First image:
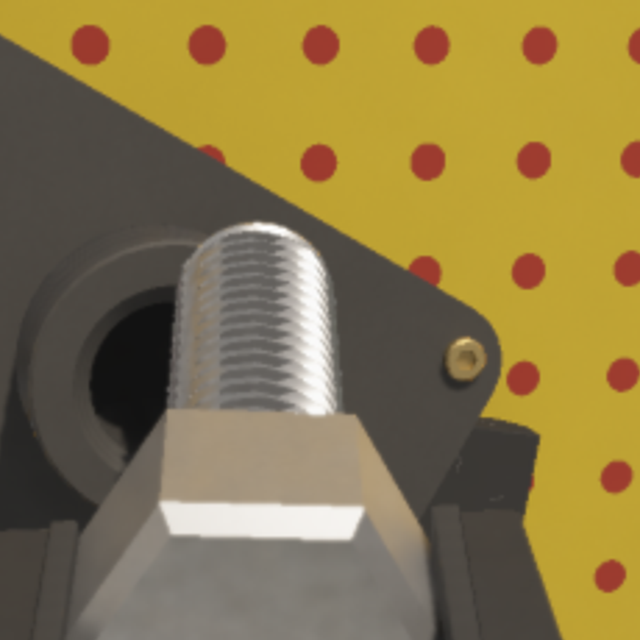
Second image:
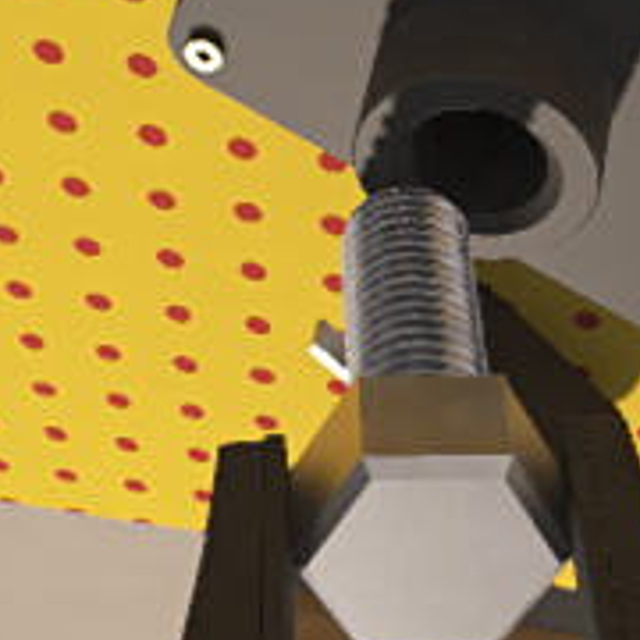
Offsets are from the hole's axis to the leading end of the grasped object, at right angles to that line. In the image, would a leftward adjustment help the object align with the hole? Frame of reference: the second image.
No

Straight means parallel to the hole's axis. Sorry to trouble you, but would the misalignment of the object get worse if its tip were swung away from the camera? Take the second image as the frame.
Yes

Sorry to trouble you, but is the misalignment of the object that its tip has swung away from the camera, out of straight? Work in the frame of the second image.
Yes

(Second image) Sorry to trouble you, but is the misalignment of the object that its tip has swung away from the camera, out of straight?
Yes

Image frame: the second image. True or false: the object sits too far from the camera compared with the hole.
True

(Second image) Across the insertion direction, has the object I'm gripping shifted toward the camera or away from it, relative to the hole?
It has shifted away from the camera.

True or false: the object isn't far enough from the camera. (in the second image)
False

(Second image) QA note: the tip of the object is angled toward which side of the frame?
Left

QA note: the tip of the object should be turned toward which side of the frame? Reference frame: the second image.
Right

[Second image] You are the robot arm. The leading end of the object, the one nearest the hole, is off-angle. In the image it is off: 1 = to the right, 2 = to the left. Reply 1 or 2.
2
